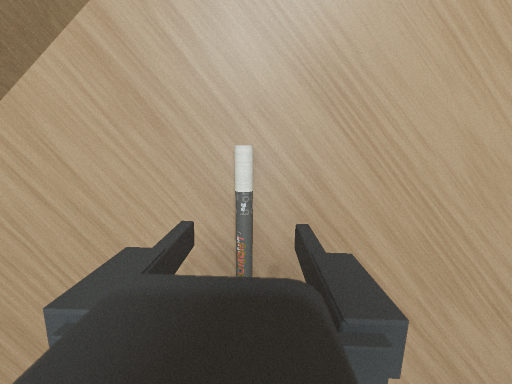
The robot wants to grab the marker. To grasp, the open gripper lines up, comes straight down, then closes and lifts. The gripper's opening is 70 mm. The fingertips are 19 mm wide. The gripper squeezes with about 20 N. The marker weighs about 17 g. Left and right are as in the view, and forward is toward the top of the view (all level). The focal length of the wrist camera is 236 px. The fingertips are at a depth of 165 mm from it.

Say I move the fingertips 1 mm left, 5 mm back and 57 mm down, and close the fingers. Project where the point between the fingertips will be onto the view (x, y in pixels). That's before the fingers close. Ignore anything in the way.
(248, 218)

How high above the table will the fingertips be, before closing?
4 mm

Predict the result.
It's held firmly, and lifts cleanly.

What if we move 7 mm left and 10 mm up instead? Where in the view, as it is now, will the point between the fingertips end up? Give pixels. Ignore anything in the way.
(233, 240)

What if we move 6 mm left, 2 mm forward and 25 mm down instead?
(239, 221)
